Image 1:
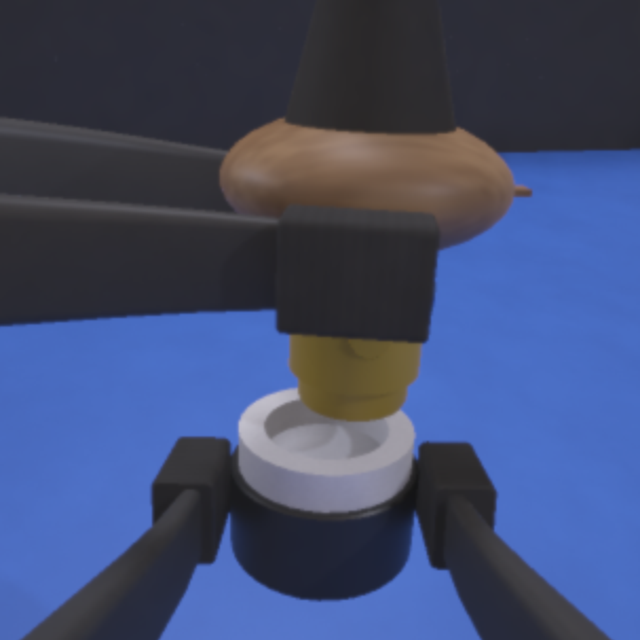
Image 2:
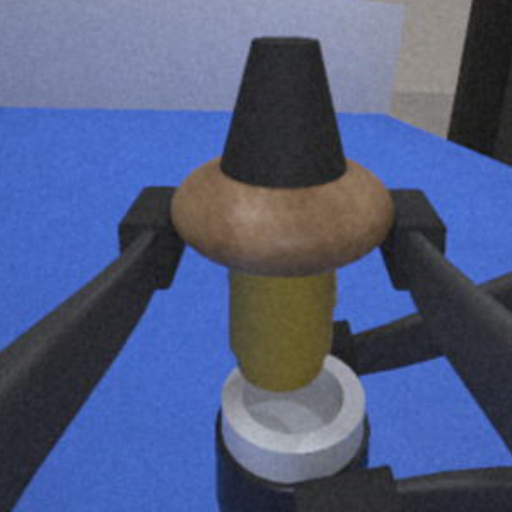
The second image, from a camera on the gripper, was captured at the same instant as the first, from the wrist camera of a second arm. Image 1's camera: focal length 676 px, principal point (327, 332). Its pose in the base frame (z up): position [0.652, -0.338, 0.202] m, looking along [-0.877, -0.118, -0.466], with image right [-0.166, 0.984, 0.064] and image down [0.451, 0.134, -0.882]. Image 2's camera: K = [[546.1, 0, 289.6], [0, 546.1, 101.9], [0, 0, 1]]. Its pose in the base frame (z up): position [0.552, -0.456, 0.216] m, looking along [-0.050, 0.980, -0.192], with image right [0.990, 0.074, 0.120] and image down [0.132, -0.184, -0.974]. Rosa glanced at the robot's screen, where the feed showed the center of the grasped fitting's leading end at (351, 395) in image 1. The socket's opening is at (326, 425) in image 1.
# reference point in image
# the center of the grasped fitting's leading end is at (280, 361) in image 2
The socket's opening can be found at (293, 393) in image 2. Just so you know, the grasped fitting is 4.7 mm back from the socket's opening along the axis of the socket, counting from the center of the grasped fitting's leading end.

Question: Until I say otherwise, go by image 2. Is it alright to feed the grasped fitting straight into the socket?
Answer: No. Move the grasped fitting 3.0 mm to the right and 4.0 mm nearer to the camera. Then push it straight in.
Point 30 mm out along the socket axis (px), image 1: (335, 261)
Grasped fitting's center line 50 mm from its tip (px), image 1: (371, 99)
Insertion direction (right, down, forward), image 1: [-0.05, 0.93, 0.37]
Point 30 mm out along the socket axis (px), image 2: (295, 268)
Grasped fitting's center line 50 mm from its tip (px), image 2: (283, 147)
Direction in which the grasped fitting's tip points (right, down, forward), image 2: [-0.02, 0.98, 0.22]
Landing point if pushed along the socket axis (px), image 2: (279, 379)
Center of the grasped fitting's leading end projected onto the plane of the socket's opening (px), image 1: (350, 419)
